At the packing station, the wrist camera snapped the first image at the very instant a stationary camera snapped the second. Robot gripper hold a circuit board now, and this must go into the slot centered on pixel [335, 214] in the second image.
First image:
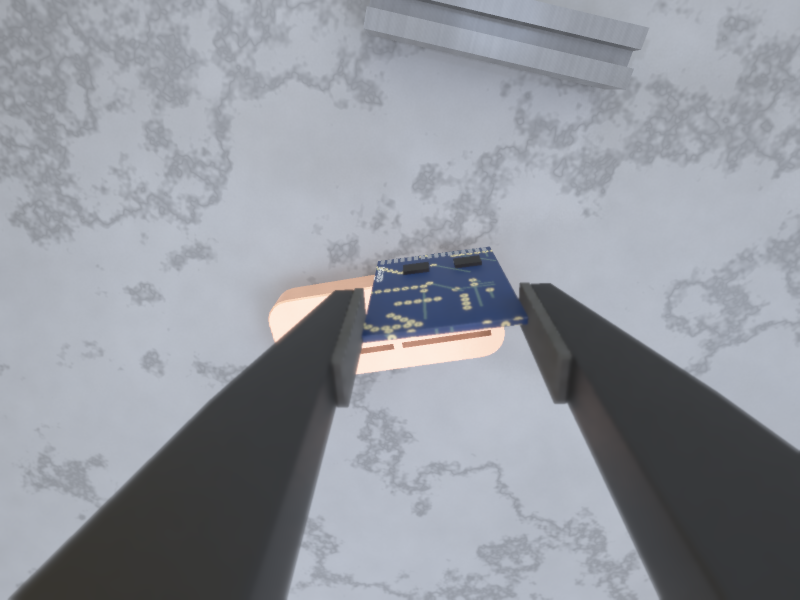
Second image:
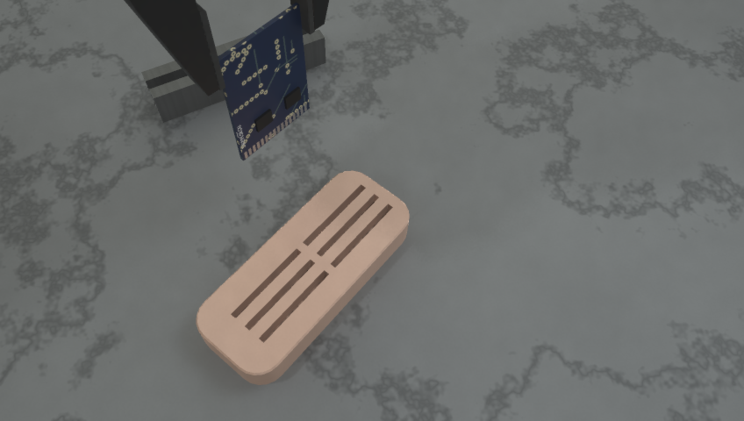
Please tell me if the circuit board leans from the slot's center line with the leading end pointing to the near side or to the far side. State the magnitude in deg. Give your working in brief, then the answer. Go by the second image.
Leading end at [276, 133]
30 mm back along its center line: [266, 76]
If it were straight, that would be at [266, 77]
The difference has a component of 1.7 px to the far side
At about 2.29 px/mm, that's 1.7 / 2.29 = 0.7 mm
Its rear end leans asin(0.7 / 30) = 1° that way, so its leading end points to the near side
Final answer: Near side, 1 degree
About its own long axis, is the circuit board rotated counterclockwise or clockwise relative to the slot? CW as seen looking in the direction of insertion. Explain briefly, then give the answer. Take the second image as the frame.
Across its leading end, its midline runs from [242, 160] to [308, 107]
Matched to the slot, that would run from [243, 161] to [306, 106]
So it's rolled about 2° clockwise
Final answer: Clockwise
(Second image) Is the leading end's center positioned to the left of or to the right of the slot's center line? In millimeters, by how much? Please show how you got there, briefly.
Leading end at [276, 133], slot at [335, 214]
Gap along the axis ≈ 26.2 mm
Pushed straight in, it lands at [282, 172]
Its miss has a component of 47.3 px left
Scale that way ≈ 2.53 px/mm
Offset = 47.3 / 2.53 = 18.7 mm
Final answer: Left, 18.7 mm
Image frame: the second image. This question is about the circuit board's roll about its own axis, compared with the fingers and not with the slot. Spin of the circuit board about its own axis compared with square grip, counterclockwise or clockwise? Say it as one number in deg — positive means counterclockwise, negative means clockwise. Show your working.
Across its leading end, its midline runs from [242, 160] to [308, 107]
Square in the fingers, that would run from [239, 157] to [310, 109]
So it's rolled about 5° counterclockwise
Final answer: 5
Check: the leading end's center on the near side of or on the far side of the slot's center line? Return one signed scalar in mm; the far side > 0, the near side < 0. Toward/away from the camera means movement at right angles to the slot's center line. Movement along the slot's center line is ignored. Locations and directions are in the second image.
22.2
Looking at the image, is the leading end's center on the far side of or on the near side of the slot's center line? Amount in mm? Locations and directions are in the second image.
Far side, 22.2 mm
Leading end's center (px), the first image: [433, 256]
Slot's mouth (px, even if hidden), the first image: [440, 306]
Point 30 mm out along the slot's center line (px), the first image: [445, 346]
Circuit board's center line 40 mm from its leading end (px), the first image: [441, 310]
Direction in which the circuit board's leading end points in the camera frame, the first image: [0.04, -0.37, 0.93]
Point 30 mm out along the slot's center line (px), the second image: [333, 171]
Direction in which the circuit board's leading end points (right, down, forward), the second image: [-0.02, 0.52, 0.85]
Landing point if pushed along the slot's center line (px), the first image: [431, 232]
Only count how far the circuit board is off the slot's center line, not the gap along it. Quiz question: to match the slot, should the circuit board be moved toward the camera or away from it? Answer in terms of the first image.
Away from it
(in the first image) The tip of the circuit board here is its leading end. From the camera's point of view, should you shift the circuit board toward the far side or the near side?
The far side
